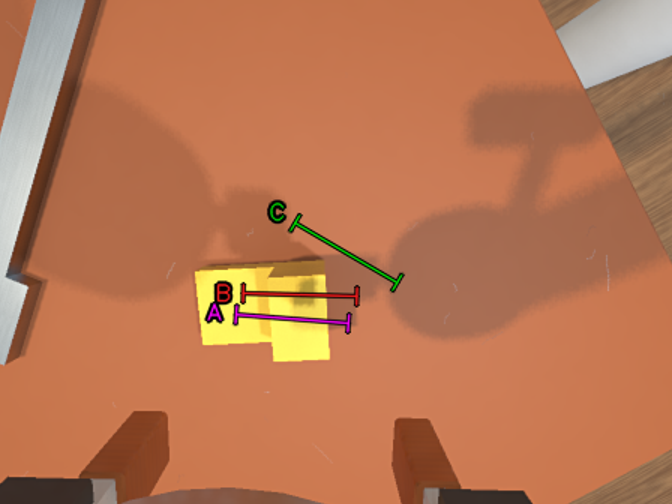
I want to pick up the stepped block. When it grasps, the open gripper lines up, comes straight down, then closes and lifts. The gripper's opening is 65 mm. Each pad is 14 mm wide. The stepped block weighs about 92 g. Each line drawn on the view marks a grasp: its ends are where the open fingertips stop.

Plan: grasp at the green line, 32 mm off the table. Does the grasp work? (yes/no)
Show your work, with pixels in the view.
Open fingertips: (295, 223) and (397, 282)
Way in: clear.
Between the pads: nothing. They close 7 mm to the side of it.
Answer: no
